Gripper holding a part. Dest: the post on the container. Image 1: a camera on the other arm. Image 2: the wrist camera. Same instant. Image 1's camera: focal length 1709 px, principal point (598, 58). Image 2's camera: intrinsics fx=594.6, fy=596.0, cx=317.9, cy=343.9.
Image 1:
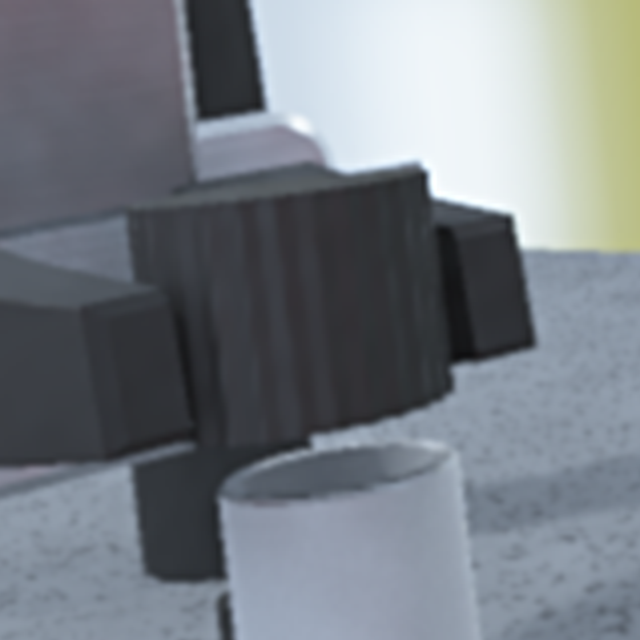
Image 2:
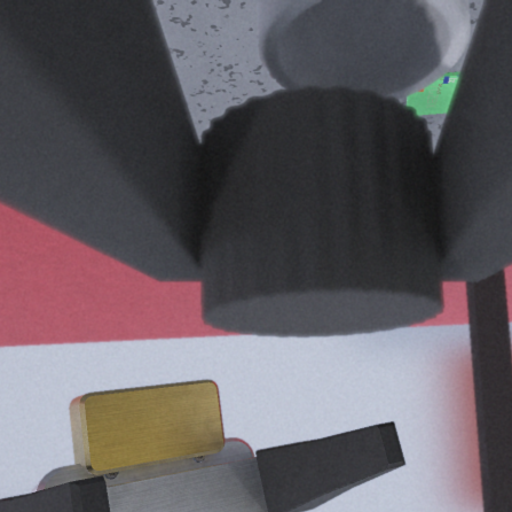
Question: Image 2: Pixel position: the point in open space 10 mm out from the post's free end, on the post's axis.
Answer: (368, 135)
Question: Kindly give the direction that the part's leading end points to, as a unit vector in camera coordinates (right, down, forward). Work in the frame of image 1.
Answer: [0.12, 0.99, 0.00]
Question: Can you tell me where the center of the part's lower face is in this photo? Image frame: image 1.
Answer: (305, 408)
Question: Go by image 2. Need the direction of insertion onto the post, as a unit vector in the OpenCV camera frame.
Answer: [-0.04, -0.99, 0.14]
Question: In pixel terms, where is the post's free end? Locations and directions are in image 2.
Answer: (363, 52)
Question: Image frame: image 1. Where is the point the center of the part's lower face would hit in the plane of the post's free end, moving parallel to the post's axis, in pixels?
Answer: (315, 492)
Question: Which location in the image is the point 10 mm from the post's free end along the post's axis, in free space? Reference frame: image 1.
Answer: (327, 368)
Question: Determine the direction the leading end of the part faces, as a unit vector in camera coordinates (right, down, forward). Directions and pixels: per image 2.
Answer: [-0.04, -0.99, 0.14]
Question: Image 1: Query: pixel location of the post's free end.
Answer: (339, 468)
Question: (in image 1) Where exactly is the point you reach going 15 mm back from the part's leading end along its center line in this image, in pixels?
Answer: (286, 250)
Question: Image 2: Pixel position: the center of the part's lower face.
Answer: (315, 151)
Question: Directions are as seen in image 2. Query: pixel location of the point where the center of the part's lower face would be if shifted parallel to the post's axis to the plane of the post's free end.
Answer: (313, 91)
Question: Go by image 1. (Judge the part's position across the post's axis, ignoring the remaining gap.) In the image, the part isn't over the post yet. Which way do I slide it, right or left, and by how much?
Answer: Right, 2.5 mm
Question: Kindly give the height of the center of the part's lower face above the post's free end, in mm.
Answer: 8.0
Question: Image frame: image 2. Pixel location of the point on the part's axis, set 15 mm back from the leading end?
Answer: (320, 269)
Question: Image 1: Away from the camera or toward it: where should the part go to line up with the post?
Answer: Away from it
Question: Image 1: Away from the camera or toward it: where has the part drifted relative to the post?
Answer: Toward it
